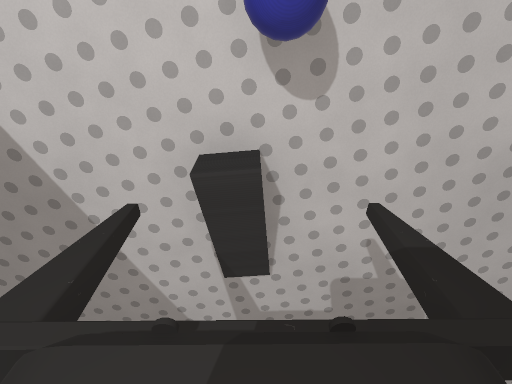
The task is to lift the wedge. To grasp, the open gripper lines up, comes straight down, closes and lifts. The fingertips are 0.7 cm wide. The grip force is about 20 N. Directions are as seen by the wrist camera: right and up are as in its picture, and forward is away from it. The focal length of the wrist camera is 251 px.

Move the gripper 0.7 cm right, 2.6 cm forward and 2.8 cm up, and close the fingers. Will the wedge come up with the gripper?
No
